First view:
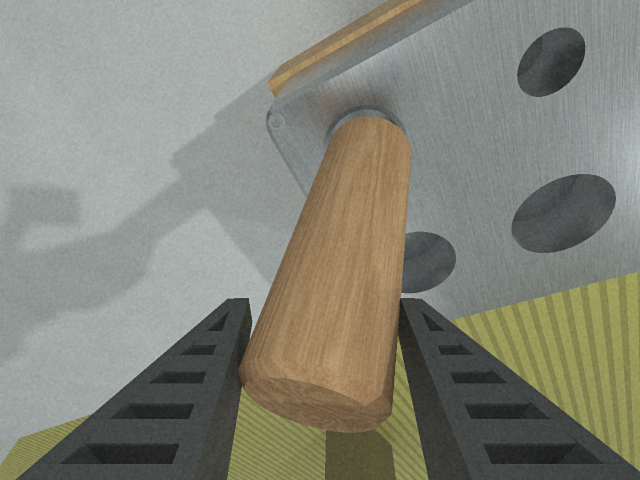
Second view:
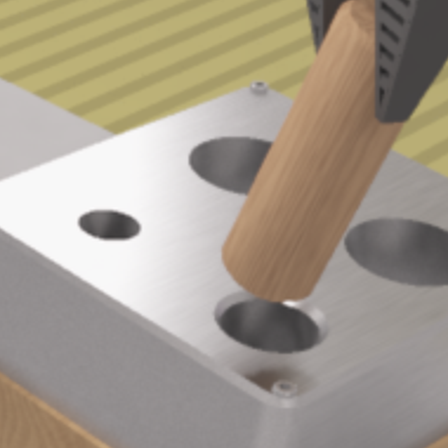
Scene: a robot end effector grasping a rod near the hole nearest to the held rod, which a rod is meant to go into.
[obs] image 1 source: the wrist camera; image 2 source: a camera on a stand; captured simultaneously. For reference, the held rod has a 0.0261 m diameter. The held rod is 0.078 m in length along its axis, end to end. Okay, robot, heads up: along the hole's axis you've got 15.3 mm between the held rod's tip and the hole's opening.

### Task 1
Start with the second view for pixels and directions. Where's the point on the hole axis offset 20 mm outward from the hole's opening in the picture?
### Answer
(284, 256)
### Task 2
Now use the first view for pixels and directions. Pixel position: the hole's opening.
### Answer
(364, 149)
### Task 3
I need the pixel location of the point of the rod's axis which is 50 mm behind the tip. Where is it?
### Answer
(340, 274)
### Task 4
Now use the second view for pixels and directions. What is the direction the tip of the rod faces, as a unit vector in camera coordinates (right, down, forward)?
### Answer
[-0.27, 0.68, 0.68]
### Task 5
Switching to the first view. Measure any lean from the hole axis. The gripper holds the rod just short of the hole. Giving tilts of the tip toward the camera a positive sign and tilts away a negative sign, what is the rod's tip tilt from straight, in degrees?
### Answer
+6°
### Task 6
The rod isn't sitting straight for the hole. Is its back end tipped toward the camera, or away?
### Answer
Away
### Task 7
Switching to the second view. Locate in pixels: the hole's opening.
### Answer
(271, 320)
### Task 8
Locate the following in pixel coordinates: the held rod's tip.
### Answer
(265, 273)
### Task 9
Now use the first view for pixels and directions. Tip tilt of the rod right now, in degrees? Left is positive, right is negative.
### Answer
-13°
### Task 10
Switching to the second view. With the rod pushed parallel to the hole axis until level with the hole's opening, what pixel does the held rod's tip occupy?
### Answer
(255, 322)
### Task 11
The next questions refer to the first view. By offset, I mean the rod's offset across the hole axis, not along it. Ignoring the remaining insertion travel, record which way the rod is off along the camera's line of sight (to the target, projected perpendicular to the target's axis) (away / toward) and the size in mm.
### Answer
Toward, 4.3 mm
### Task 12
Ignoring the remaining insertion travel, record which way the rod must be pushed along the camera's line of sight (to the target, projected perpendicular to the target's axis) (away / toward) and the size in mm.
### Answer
Away, 4.3 mm
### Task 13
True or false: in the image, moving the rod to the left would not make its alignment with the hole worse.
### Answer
True
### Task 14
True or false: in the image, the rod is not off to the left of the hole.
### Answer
True
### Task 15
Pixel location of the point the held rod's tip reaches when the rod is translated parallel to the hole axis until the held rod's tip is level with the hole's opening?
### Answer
(365, 137)
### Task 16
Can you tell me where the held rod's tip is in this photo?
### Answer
(369, 153)
